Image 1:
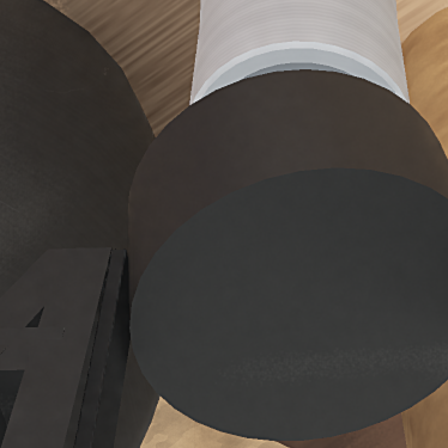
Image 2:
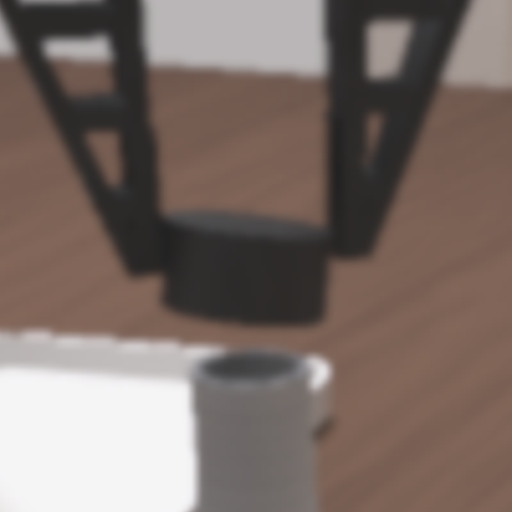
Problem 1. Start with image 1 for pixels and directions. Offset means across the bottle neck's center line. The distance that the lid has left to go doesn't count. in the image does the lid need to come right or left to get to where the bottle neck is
right
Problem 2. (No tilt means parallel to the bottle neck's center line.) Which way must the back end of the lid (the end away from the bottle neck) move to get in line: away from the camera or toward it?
Away from the camera
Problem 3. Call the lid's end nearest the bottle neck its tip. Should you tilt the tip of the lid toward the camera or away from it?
toward
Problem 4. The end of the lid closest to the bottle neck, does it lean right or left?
It leans left.
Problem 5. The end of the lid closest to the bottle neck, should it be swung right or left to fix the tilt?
It should be swung right.
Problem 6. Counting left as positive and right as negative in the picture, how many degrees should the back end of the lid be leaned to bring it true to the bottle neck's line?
8°
